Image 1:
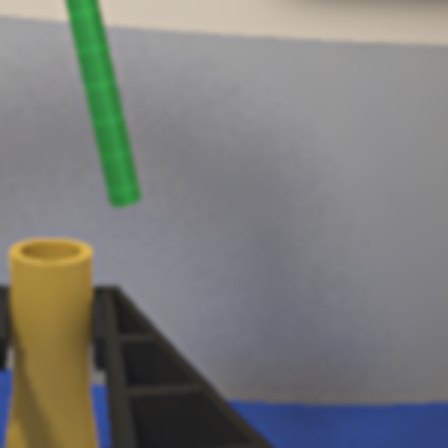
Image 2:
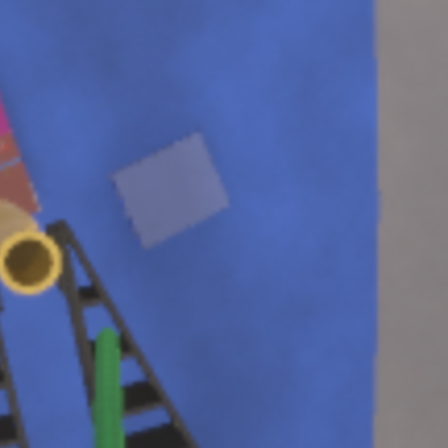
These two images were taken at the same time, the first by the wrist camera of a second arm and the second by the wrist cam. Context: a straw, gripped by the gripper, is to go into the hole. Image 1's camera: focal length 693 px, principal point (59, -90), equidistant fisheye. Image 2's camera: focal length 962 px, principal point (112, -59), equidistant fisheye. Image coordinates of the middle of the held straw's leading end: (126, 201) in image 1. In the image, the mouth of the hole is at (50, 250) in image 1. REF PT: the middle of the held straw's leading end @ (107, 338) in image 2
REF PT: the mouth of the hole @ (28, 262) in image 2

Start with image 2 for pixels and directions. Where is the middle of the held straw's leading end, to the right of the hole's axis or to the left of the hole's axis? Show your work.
Tip at (107, 338), hole at (28, 262)
Gap along the axis ≈ 16.1 mm
Pushed straight in, it lands at (94, 326)
Its miss has a component of 65.7 px to the right
Scale that way ≈ 3.85 px/mm
Offset = 65.7 / 3.85 = 17.1 mm
Final answer: Right
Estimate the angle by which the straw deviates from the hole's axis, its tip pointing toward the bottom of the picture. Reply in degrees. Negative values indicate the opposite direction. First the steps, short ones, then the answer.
Tip at (107, 338)
50 mm back along its center line: (108, 413)
If it were straight, that would be at (160, 389)
The difference has a component of 22.7 px toward the bottom of the picture
At about 4.8 px/mm, that's 22.7 / 4.8 = 4.7 mm
Its back end leans asin(4.7 / 50) = 5° that way, so its tip points toward the top of the picture
Final answer: -5
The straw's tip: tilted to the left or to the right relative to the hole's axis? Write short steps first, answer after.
Tip at (107, 338)
50 mm back along its center line: (108, 413)
If it were straight, that would be at (160, 389)
The difference has a component of 50.4 px to the left
At about 5.06 px/mm, that's 50.4 / 5.06 = 10.0 mm
Its back end leans asin(10.0 / 50) = 12° that way, so its tip points to the right
Final answer: Right
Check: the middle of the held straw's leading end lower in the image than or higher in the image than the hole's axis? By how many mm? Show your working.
Tip at (107, 338), hole at (28, 262)
Gap along the axis ≈ 16.1 mm
Pushed straight in, it lands at (94, 326)
Its miss has a component of 64.9 px toward the bottom of the picture
Scale that way ≈ 3.76 px/mm
Offset = 64.9 / 3.76 = 17.3 mm
Final answer: Lower, 17.3 mm
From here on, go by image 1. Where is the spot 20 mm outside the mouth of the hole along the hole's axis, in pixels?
(50, 156)
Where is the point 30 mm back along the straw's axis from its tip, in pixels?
(88, 31)
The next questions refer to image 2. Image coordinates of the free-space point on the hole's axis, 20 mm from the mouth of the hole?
(39, 273)
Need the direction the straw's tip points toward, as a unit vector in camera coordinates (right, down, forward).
[-0.01, 0.11, 0.99]
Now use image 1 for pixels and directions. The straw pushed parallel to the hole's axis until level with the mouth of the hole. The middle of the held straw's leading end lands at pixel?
(124, 287)
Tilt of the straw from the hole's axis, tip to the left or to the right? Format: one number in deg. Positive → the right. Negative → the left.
+12
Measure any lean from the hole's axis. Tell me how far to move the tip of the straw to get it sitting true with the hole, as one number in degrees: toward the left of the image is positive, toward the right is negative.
12°
